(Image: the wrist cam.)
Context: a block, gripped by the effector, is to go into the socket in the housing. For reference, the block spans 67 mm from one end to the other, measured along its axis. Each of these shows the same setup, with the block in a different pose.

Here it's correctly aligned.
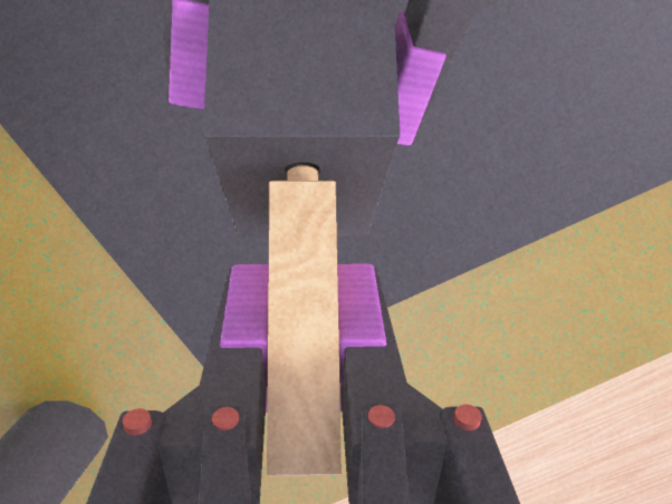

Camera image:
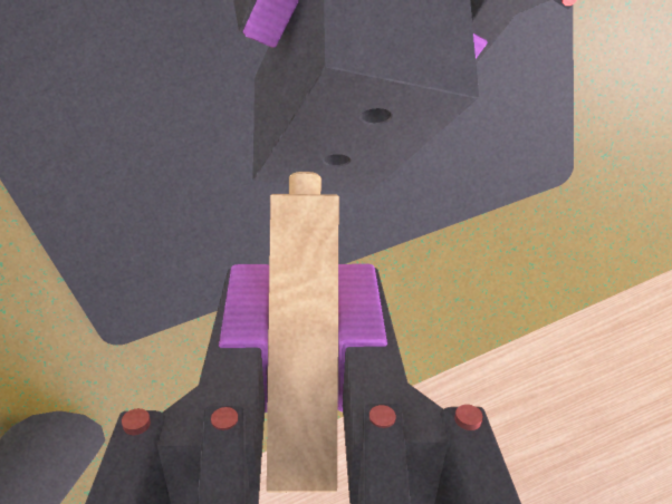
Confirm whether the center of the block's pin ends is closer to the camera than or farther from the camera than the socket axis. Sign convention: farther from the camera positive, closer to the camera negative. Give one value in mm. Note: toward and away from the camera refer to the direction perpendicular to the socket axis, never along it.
-15.4
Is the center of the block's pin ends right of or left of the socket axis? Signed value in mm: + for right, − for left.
-13.5
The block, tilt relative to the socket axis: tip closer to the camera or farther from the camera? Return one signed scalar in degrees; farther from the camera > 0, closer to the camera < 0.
-10
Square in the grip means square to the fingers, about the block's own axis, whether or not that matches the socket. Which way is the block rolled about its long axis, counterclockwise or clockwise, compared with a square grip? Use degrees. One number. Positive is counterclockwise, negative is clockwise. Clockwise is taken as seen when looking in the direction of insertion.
0
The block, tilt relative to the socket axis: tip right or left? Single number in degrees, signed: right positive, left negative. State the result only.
+1
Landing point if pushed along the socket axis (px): [304, 113]
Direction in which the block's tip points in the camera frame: [0.01, -1.00, 0.09]

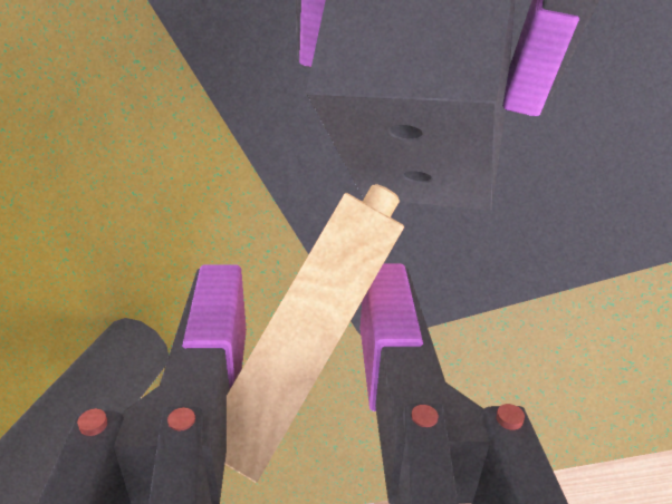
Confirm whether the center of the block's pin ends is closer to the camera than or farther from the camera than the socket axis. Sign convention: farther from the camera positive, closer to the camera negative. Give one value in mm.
-4.9
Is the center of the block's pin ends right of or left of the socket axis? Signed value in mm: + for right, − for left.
-5.6
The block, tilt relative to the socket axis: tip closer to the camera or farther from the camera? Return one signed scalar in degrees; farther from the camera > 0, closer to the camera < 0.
-6
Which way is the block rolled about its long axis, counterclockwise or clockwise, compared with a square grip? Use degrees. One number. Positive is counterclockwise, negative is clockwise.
+3
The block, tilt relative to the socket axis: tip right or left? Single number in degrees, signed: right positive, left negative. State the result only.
+20
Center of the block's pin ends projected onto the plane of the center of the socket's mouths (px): [391, 145]
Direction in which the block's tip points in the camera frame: [0.50, -0.86, 0.06]

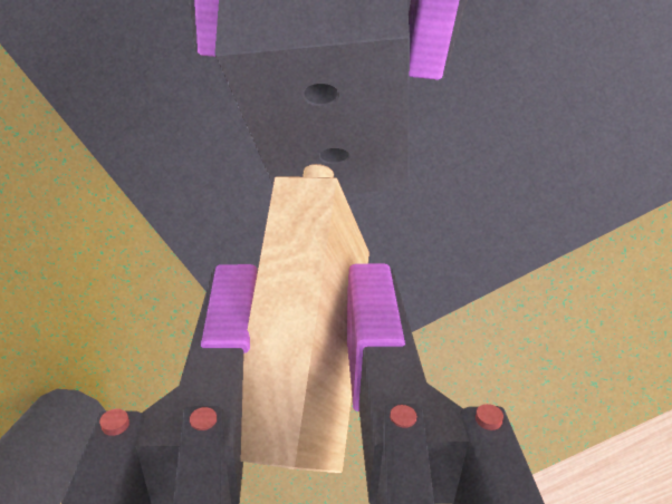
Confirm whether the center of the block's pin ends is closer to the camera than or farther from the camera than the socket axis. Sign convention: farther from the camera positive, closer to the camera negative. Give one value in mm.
+8.1
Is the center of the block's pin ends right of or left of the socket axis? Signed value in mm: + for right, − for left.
+0.7
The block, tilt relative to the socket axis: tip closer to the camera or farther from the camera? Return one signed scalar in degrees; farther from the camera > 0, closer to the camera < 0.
-2
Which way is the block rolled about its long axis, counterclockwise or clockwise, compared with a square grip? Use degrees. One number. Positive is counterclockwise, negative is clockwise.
+15
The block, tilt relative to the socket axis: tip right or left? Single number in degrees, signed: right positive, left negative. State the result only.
+8
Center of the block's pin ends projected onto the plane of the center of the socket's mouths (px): [331, 145]
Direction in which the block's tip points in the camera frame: [0.14, -0.94, 0.31]

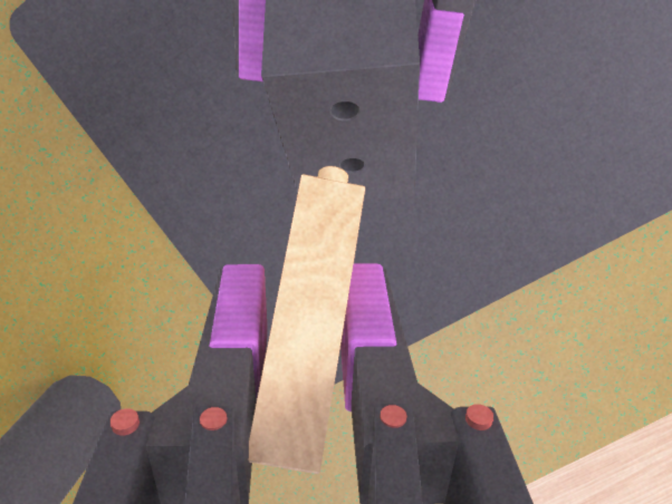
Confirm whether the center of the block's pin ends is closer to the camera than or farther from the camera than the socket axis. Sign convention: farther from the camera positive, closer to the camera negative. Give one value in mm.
-15.9
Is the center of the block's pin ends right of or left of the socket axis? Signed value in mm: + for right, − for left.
-6.0
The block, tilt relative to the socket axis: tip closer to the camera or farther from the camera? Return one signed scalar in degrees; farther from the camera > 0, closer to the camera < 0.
-5
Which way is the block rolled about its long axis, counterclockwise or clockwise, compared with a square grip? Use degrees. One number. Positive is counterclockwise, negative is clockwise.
-4
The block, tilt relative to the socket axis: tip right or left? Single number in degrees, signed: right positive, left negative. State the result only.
+9
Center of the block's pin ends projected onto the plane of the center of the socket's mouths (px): [327, 106]
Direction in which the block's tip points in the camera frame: [0.16, -0.94, 0.31]

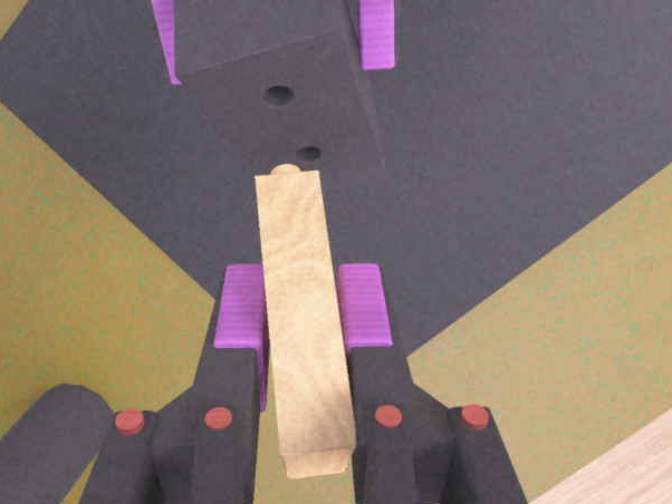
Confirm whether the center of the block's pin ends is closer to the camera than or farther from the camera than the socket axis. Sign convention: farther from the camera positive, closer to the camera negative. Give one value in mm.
+1.0
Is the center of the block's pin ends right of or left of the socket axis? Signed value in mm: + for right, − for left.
-4.0
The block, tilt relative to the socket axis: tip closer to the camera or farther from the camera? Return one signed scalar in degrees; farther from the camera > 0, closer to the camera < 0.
0
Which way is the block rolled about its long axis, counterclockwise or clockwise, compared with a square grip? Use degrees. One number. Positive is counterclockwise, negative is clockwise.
0
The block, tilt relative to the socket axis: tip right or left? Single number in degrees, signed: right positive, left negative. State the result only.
-1
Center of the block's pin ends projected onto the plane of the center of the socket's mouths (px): [280, 132]
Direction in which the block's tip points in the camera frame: [-0.12, -0.90, 0.41]

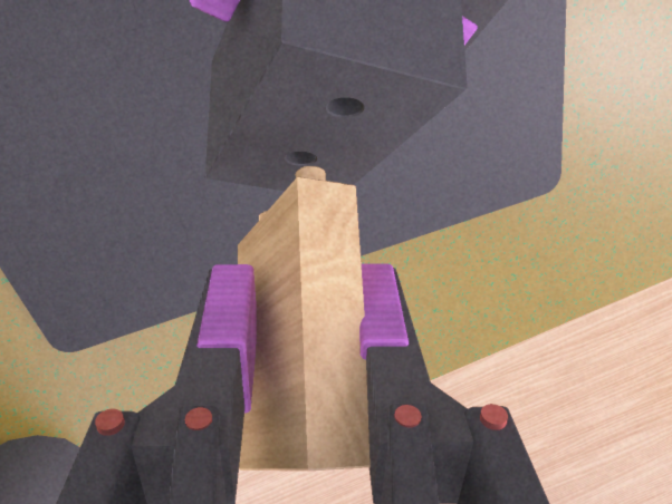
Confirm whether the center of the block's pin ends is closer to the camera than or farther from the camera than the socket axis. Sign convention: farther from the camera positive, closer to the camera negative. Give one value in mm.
+13.5
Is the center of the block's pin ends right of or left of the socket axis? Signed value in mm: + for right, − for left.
-7.7
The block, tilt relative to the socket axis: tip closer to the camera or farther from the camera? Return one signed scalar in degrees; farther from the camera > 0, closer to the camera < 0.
+2
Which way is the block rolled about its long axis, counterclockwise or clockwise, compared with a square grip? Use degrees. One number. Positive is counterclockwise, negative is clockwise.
-22
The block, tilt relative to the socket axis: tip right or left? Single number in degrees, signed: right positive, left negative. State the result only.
-3
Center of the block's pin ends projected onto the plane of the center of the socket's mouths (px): [290, 159]
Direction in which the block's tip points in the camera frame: [-0.05, -0.95, 0.30]

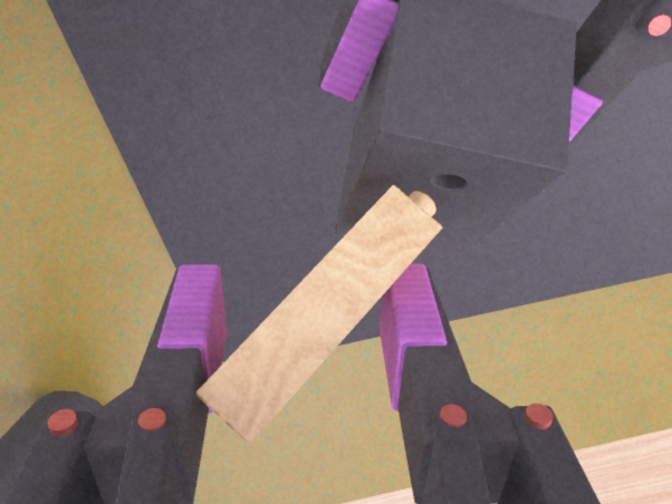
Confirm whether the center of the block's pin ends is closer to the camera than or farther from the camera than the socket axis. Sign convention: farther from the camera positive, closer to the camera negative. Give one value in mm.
+0.7
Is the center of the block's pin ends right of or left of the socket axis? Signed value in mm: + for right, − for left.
-4.8
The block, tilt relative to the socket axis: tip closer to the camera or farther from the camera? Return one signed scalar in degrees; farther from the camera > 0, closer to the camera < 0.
+8
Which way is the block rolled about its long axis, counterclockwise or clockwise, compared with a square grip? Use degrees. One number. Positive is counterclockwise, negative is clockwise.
-7
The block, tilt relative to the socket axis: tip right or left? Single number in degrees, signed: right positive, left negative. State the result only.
+31
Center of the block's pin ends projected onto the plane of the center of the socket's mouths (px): [412, 203]
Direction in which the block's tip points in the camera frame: [0.66, -0.70, 0.28]
